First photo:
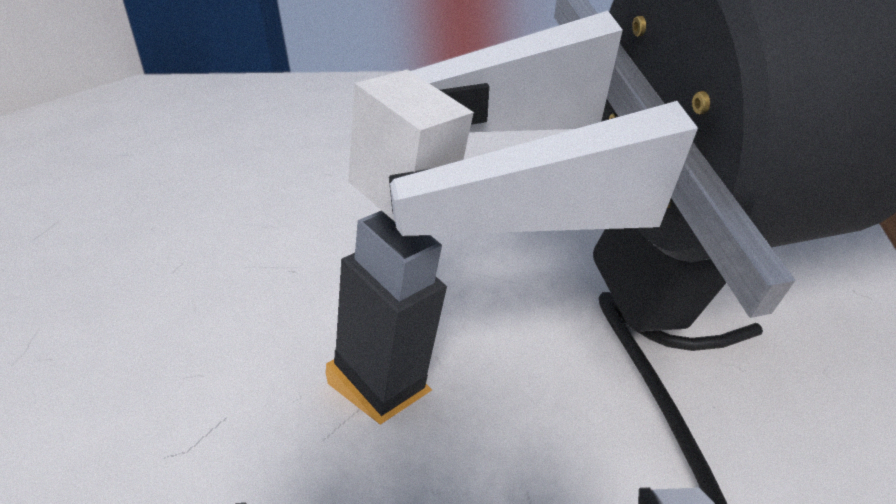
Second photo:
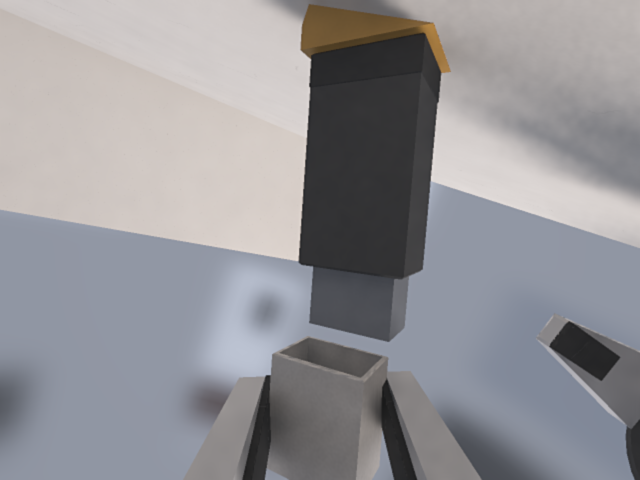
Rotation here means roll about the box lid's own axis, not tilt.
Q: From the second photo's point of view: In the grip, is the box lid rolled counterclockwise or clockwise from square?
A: Clockwise
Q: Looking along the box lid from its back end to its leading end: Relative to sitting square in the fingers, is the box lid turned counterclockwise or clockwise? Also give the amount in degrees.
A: 29° counterclockwise
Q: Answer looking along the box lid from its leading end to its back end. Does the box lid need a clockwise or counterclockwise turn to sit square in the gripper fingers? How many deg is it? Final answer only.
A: 29° counterclockwise
